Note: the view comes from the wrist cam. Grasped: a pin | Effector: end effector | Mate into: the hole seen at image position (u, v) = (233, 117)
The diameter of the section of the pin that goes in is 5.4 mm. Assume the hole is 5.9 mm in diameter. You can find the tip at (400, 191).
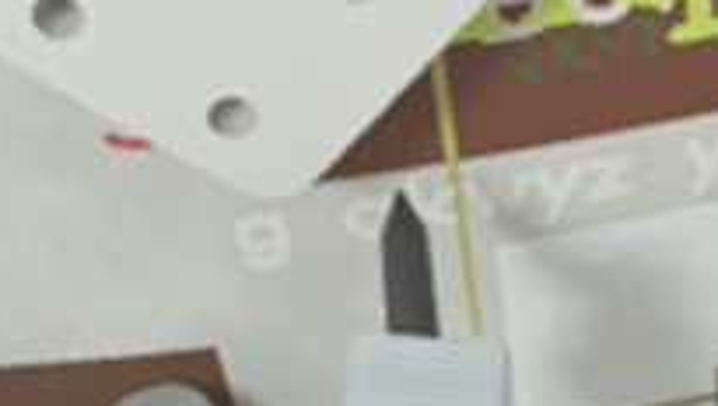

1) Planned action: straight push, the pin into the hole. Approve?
No. Tilt the pin's tail end 2 deg to the right and 4 deg further from the camera, pivoting on its tip. Move the pin 18.1 mm to the left and 10.2 mm nearer to the camera. Then push it straight in.
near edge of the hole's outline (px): (230, 97)
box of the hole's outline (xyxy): [206, 97, 259, 138]
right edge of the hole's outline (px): (259, 116)
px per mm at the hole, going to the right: 9.0
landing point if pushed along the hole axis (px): (397, 176)
